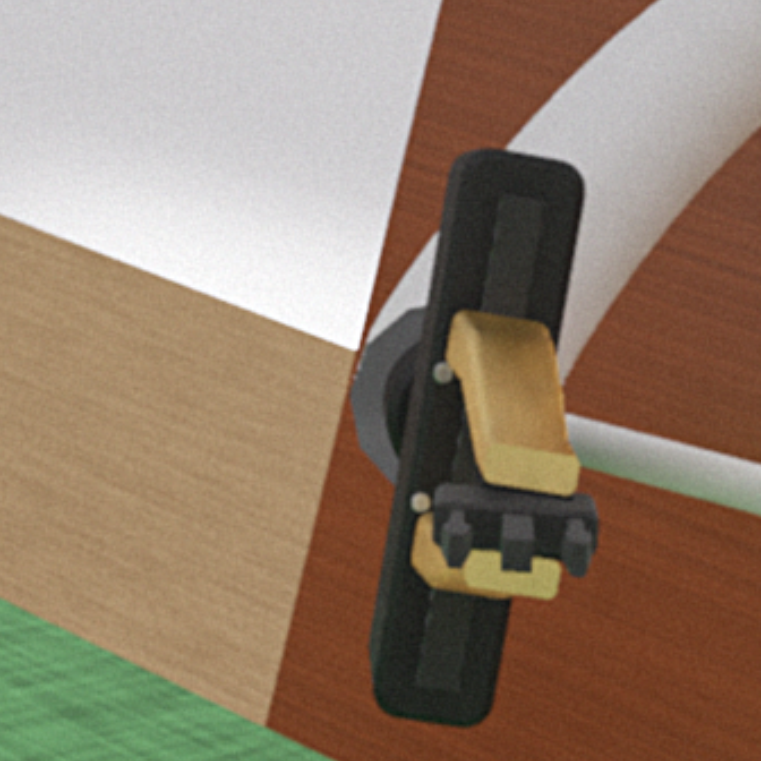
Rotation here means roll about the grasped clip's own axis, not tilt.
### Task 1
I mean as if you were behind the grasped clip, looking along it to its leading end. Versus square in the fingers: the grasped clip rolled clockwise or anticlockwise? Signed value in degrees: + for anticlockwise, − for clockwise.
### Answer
-6
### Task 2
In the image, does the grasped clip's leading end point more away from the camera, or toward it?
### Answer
toward
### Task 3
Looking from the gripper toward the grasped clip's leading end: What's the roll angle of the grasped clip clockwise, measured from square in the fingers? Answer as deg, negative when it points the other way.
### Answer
6
